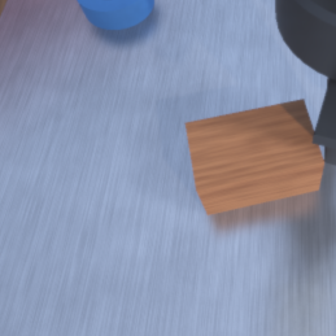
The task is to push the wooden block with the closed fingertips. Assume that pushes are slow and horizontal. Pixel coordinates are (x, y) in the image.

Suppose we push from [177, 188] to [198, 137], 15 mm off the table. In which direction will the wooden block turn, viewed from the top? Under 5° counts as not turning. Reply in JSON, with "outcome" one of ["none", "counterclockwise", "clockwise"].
{"outcome": "clockwise"}
